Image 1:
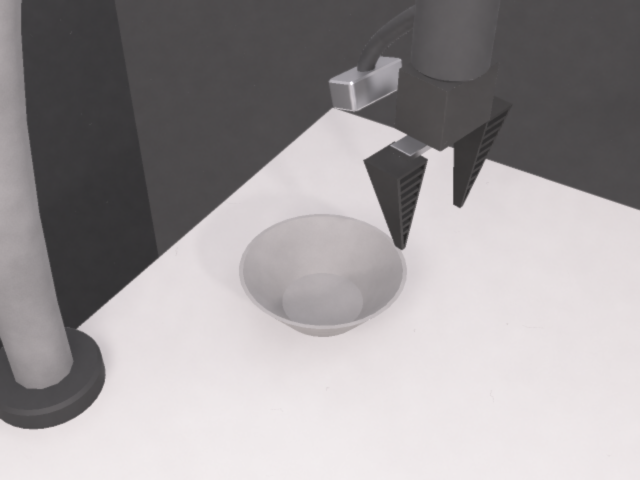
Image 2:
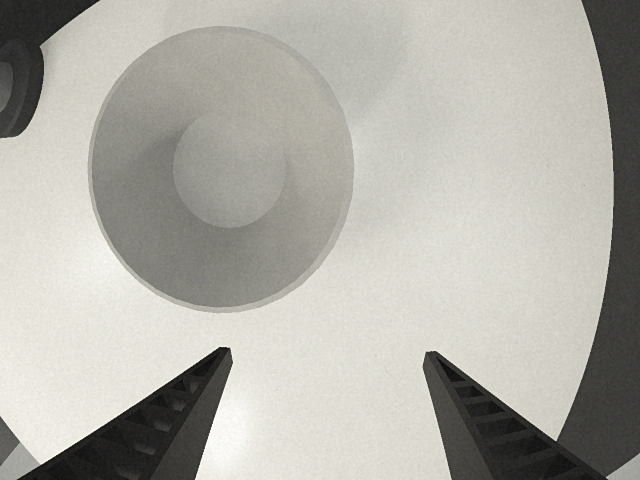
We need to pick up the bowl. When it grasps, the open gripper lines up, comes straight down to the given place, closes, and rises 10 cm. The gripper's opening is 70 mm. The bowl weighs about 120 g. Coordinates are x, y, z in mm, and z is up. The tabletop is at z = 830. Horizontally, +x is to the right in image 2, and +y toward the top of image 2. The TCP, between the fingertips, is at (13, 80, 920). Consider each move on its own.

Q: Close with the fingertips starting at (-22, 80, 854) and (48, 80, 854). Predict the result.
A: A finger hits the bowl on the way in.

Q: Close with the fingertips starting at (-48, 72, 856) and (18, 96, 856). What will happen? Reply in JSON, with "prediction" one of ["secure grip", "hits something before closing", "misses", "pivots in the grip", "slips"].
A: {"prediction": "hits something before closing"}
